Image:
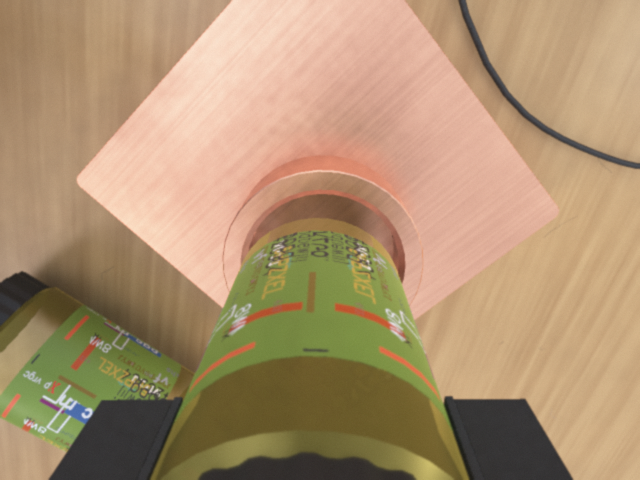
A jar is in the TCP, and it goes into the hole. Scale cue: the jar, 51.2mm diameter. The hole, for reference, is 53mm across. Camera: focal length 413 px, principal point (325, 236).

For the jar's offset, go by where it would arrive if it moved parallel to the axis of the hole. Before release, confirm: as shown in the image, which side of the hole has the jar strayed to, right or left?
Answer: Left
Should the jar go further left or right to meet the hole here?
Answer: right
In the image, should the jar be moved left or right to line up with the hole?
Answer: Right
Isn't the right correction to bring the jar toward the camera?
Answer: Yes
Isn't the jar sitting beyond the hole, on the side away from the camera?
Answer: Yes
